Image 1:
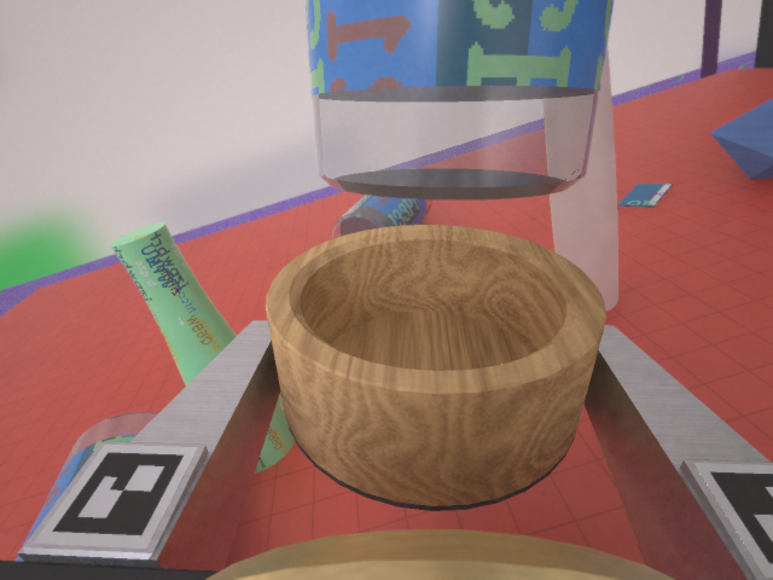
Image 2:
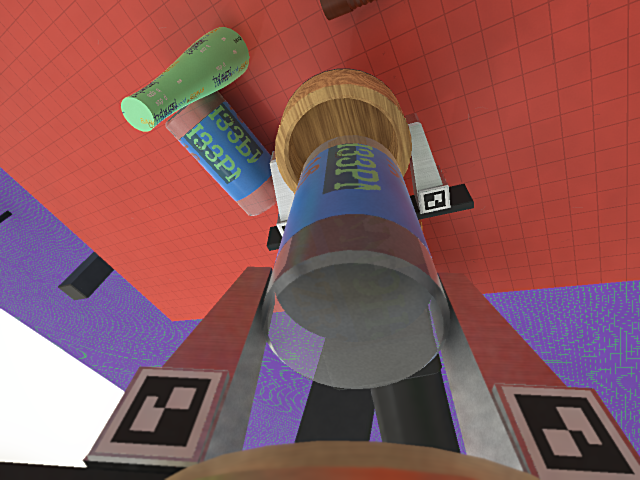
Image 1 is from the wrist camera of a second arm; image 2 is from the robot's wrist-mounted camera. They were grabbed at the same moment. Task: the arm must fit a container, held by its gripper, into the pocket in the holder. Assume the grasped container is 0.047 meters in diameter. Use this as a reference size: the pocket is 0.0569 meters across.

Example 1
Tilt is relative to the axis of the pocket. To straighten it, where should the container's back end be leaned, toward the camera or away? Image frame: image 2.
It should be leaned away from the camera.
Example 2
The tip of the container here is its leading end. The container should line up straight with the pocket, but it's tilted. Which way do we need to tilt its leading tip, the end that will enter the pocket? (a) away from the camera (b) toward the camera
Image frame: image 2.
b
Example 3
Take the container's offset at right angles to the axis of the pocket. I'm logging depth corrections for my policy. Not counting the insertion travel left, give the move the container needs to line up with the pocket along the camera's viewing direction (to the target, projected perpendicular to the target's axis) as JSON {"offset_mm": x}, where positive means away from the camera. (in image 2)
{"offset_mm": -3.5}
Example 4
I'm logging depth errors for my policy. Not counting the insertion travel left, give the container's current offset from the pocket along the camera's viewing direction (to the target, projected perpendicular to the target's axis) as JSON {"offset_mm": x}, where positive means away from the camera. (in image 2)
{"offset_mm": 3.5}
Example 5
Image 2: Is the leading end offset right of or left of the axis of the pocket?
Right
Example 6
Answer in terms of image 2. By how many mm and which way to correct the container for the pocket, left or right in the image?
2.8 mm left
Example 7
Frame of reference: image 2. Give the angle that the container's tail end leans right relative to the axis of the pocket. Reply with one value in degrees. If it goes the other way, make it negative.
-1
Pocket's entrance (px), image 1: [430, 280]
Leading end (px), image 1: [445, 180]
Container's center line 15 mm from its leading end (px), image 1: [449, 90]
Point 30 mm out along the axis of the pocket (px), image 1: [434, 137]
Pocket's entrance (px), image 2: [342, 155]
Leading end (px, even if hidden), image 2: [350, 183]
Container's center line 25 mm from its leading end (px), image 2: [350, 207]
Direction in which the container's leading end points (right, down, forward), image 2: [0.06, -0.53, 0.85]
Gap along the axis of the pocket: 23.0 mm
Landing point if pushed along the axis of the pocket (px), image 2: [348, 161]
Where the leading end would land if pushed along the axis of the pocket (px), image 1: [440, 289]
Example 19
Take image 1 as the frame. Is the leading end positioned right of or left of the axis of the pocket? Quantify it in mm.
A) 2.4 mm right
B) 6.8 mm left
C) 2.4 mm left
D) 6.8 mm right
A
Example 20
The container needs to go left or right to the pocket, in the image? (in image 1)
Left
